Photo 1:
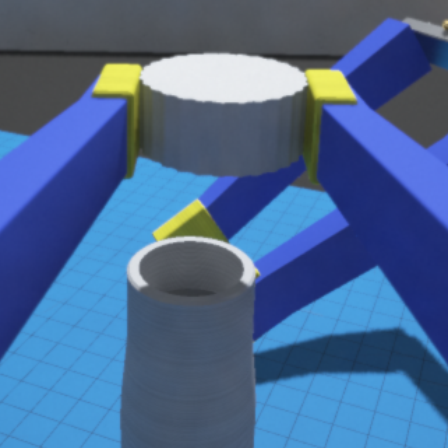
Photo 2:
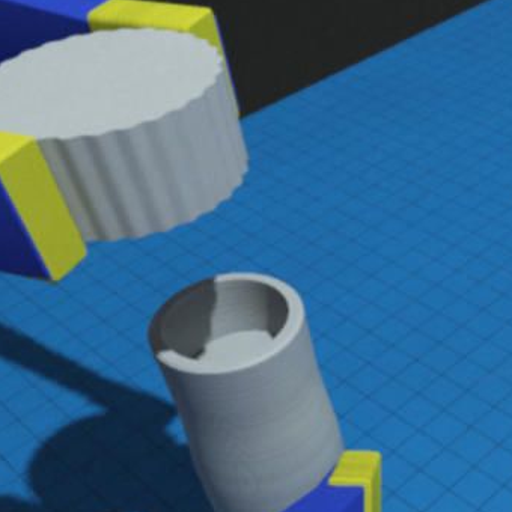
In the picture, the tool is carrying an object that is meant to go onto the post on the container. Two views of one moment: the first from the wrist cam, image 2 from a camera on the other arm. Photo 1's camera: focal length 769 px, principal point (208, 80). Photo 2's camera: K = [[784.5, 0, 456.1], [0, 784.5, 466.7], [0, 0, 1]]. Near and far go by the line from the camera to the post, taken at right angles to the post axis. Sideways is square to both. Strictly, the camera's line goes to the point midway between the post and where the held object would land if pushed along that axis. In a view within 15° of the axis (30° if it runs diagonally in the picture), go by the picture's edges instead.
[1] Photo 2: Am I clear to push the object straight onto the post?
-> No. Move the object 6.7 mm to the right and 2.2 mm away from the viewer. Then guide it straight on.
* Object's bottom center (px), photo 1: (221, 143)
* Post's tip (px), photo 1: (191, 266)
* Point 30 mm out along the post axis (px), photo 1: (194, 153)
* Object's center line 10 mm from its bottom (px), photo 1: (222, 102)
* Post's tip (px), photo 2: (225, 318)
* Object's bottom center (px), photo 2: (135, 177)
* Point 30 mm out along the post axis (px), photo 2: (180, 183)
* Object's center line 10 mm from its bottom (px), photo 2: (113, 118)
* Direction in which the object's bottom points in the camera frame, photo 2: [0.04, 0.64, 0.76]
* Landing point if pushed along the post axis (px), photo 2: (195, 333)
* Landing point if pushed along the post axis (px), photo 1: (216, 274)
